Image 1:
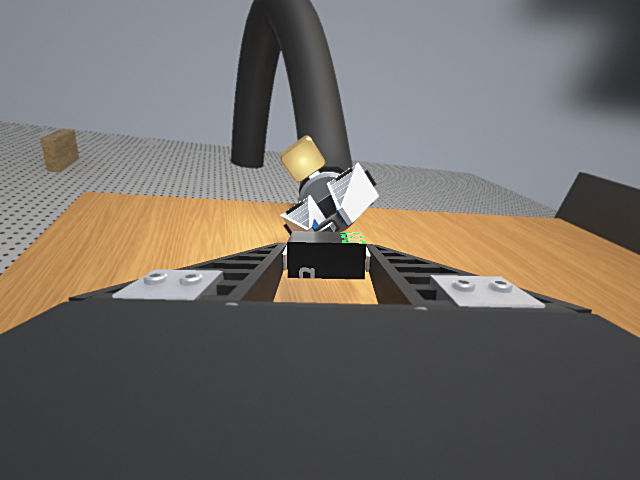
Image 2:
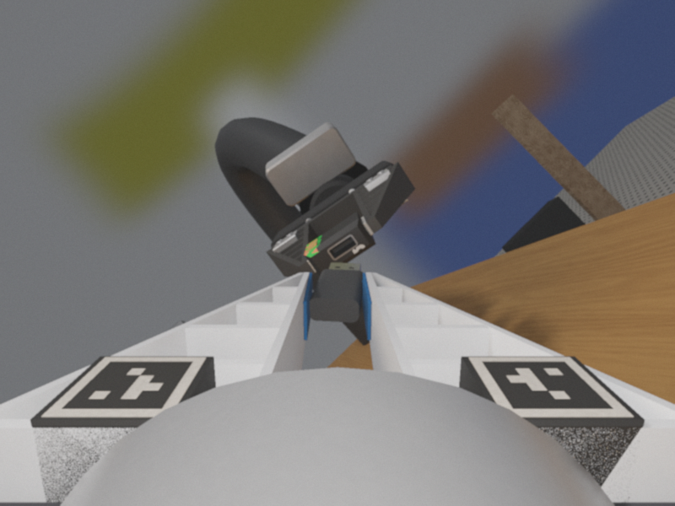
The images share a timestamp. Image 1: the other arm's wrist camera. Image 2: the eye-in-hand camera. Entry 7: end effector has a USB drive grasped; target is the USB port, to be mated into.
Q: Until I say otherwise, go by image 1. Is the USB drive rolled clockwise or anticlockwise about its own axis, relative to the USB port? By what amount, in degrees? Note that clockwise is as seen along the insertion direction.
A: Clockwise, 34°

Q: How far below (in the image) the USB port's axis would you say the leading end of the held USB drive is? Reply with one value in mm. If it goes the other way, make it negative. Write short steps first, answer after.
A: Tip at (323, 234), USB port at (322, 245)
Gap along the axis ≈ 30.8 mm
Pushed straight in, it lands at (322, 248)
Its miss has a component of 3.4 px toward the bottom of the picture
Scale that way ≈ 2.09 px/mm
Offset = 3.4 / 2.09 = 1.6 mm
=> 1.6

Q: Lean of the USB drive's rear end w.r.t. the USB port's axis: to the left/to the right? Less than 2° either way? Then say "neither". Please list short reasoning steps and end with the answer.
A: Tip at (323, 234)
30 mm back along its center line: (330, 224)
If it were straight, that would be at (323, 224)
The difference has a component of 6.5 px to the right
At about 1.53 px/mm, that's 6.5 / 1.53 = 4.2 mm
Its rear end leans asin(4.2 / 30) = 8° that way, so its tip points to the left
=> Right
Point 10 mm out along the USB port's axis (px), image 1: (322, 240)
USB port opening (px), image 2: (342, 247)
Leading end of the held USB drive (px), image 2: (346, 268)
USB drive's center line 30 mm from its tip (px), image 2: (337, 298)
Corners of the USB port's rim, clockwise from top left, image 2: (328, 250), (350, 235), (356, 244), (334, 259)
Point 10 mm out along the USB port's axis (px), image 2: (342, 252)
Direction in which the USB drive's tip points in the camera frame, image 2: [0.12, -0.31, 0.94]
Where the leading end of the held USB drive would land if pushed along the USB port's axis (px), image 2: (344, 250)
